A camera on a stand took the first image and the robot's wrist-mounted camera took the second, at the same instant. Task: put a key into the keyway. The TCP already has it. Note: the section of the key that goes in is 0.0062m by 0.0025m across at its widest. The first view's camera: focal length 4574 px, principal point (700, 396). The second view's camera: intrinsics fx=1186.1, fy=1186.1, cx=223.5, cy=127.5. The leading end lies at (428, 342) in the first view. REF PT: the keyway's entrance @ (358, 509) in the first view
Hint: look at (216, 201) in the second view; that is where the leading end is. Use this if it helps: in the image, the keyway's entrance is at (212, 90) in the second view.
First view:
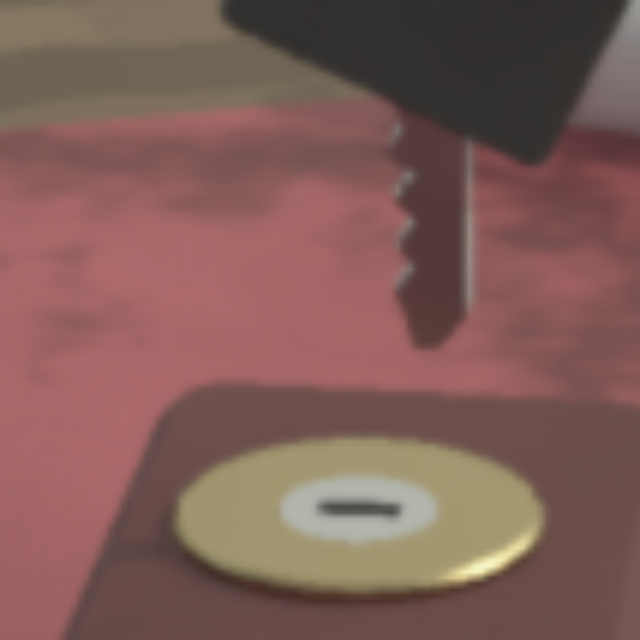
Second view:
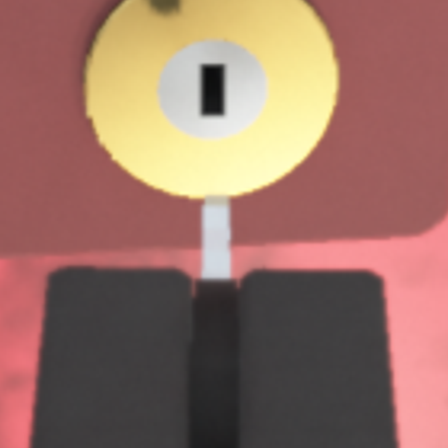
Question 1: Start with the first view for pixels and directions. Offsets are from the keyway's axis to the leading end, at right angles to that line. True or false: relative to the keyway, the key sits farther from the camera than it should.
False
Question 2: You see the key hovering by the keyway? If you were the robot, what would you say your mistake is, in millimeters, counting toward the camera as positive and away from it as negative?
+1.4 mm
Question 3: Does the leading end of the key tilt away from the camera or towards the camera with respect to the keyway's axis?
Away
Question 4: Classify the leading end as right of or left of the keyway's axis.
Right
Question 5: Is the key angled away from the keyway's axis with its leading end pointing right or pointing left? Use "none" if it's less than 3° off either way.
none
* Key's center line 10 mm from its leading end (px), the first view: (427, 224)
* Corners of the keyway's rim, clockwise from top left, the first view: (319, 499), (402, 503), (398, 518), (314, 514)
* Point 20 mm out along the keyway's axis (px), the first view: (358, 269)
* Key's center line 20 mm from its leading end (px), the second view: (215, 321)
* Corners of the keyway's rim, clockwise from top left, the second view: (199, 64), (225, 63), (225, 116), (200, 117)
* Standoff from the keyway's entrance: 14.6 mm
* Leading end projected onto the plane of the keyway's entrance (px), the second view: (206, 134)
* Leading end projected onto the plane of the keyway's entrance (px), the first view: (427, 516)
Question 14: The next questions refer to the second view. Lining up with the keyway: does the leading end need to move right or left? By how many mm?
1.4 mm right
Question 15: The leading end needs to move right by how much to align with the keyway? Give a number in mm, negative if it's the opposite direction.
1.4
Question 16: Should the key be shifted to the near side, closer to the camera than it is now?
Yes
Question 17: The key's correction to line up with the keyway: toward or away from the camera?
Toward
